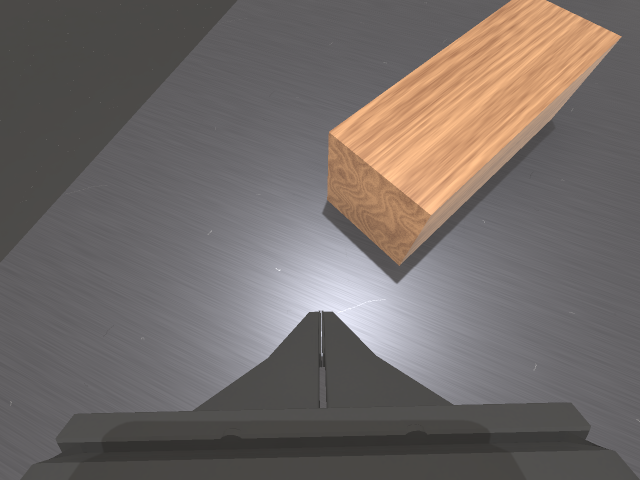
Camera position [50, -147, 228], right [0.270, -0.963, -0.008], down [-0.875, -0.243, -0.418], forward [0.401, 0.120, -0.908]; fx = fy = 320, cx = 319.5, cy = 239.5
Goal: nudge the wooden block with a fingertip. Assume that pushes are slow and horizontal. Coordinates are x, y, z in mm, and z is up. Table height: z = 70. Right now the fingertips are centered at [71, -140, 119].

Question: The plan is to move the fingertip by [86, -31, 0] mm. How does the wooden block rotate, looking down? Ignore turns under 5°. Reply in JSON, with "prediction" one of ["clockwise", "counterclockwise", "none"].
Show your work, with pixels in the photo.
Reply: The push goes from [321, 316] to [443, 145].
In the photo, it goes mostly up.
The center of mass is at [464, 124]. Projected to the push's height, it's at [481, 90].
The push's line passes through the center of mass.
Pushing up, through the center of mass, slides it with almost no turn.
Answer: {"prediction": "none"}

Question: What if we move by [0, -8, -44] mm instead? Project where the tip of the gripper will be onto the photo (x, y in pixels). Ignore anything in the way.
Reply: [337, 340]

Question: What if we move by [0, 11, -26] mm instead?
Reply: [296, 322]

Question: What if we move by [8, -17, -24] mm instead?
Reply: [366, 322]
